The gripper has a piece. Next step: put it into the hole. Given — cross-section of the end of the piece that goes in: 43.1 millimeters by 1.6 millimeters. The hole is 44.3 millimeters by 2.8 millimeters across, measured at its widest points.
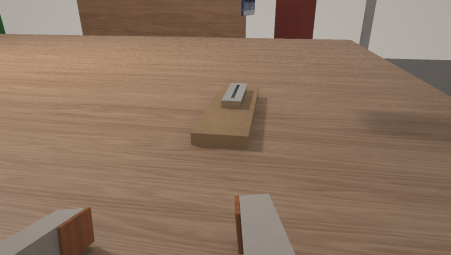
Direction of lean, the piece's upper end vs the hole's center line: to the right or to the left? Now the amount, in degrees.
0.0°
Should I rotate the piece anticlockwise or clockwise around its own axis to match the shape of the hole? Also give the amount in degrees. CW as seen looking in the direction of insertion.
Anticlockwise, 7.6°
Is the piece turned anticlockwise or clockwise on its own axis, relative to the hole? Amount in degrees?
Clockwise, 7.6°
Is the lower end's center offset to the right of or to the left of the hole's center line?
Right
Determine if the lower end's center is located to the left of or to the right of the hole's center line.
Right
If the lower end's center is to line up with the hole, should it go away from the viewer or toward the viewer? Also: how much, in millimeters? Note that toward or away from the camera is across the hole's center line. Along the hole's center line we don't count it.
Hard to tell from this view: probably between 9.0 mm toward and 5.0 mm away. I'd look again from closer, or from another side.
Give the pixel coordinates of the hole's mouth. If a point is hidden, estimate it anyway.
(235, 90)
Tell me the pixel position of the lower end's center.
(248, 15)
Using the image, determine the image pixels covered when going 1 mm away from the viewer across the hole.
0.3
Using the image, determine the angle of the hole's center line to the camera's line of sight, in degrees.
74.2°
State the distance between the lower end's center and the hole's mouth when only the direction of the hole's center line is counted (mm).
64.6 mm
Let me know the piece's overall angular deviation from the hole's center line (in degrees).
0.0°
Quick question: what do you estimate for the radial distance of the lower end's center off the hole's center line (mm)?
10.6 mm
